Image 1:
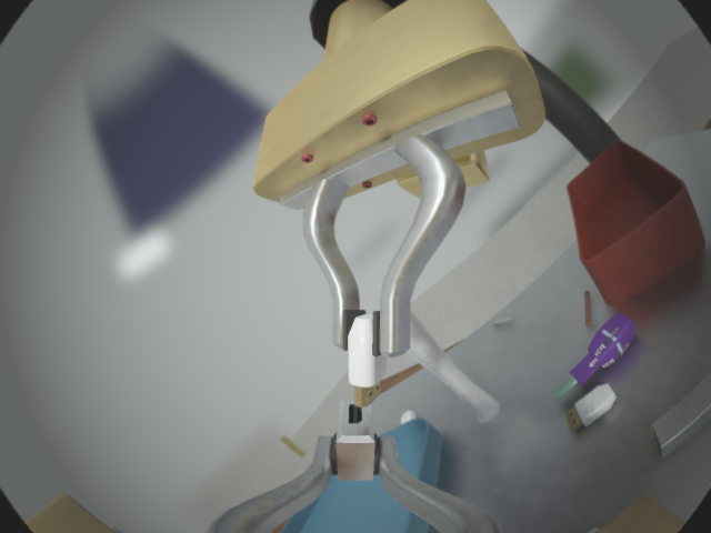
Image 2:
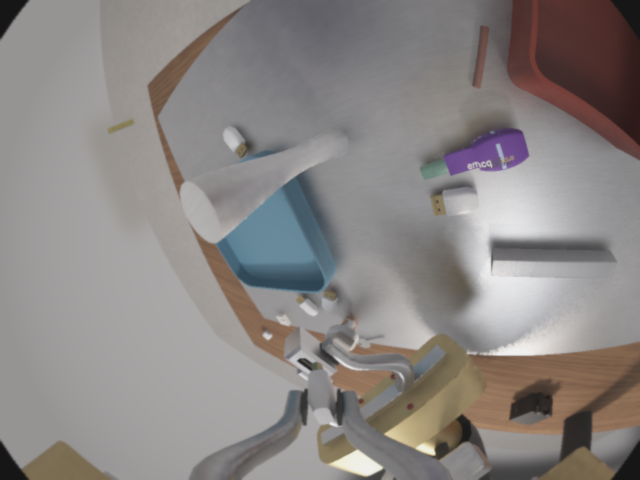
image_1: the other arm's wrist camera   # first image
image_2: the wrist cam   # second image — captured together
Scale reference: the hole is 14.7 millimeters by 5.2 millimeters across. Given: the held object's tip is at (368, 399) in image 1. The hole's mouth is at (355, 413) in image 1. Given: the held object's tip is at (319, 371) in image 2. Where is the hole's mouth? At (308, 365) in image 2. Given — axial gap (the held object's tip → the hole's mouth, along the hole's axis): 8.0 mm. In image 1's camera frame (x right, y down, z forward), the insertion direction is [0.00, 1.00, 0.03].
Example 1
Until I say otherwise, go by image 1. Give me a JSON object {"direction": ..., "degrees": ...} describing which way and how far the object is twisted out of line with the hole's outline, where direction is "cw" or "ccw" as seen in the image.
{"direction": "cw", "degrees": 28}
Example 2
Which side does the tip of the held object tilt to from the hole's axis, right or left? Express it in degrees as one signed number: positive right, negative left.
1
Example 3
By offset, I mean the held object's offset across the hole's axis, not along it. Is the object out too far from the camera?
No
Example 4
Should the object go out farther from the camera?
Yes
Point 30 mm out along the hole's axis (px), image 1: (355, 343)
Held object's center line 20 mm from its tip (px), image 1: (368, 350)
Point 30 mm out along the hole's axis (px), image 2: (312, 404)
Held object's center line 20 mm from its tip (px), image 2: (322, 397)
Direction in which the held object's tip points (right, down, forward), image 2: [-0.05, -0.10, 0.99]
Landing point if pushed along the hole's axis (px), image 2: (318, 362)
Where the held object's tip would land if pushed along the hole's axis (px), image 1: (368, 416)
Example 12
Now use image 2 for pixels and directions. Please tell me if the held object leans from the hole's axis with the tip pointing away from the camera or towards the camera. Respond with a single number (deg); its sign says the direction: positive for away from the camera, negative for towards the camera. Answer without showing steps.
2
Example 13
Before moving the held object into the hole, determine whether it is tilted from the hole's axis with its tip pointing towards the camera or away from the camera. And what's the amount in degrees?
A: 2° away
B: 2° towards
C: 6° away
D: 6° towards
A
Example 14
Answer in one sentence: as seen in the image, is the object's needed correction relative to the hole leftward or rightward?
Its needed correction is leftward.
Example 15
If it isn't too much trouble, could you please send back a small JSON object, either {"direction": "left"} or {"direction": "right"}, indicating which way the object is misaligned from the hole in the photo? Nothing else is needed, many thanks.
{"direction": "right"}
